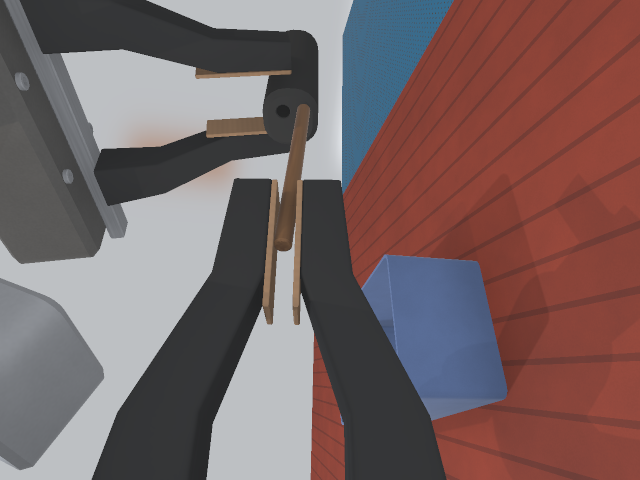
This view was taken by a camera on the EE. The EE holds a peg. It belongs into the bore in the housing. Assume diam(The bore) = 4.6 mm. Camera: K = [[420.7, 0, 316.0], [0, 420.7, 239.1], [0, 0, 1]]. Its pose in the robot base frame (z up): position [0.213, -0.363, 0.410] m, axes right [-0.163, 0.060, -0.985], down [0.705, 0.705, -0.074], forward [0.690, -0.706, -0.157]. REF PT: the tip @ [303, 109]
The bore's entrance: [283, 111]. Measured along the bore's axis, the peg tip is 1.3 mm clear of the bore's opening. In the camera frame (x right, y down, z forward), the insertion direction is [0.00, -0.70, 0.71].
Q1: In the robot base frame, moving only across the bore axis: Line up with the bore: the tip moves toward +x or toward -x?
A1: +x

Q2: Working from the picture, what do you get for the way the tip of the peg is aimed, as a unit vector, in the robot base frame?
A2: [-0.01, -0.99, -0.11]

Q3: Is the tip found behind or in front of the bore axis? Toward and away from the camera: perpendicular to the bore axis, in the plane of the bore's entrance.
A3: in front

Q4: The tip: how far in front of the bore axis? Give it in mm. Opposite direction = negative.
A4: +2.4

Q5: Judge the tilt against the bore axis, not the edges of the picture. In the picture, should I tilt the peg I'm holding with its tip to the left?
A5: Yes

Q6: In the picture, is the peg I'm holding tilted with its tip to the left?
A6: No

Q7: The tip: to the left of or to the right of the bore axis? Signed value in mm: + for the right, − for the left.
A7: +6.8

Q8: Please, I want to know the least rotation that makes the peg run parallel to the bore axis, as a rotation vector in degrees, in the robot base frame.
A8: [-3, 0, 0]

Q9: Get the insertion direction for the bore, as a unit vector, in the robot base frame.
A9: [0.00, -1.00, -0.06]
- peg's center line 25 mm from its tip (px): [297, 150]
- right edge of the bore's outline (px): [290, 112]
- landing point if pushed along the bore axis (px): [303, 107]
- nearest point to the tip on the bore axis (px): [283, 113]
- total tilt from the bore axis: 3°
